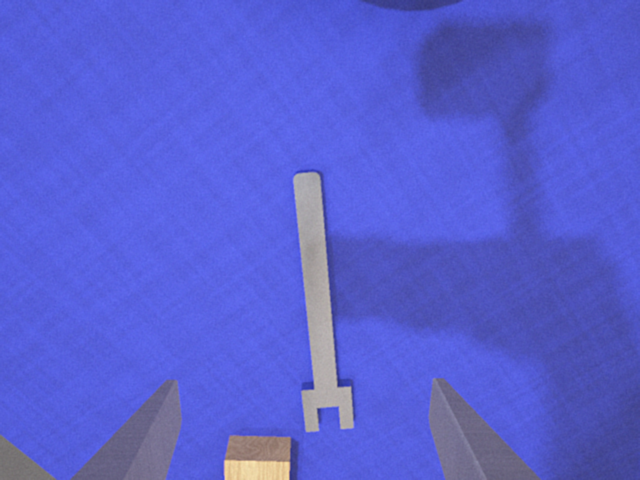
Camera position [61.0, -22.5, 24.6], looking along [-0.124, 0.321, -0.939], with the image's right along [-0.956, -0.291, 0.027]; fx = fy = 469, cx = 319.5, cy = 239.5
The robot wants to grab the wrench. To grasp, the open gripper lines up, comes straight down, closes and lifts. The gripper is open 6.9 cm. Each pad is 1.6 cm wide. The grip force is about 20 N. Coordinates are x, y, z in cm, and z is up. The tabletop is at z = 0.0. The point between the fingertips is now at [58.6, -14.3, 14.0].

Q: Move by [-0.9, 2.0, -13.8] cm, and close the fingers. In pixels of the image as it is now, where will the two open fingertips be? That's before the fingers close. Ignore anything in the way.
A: [250, 270] and [372, 270]

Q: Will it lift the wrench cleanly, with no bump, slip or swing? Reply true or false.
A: true
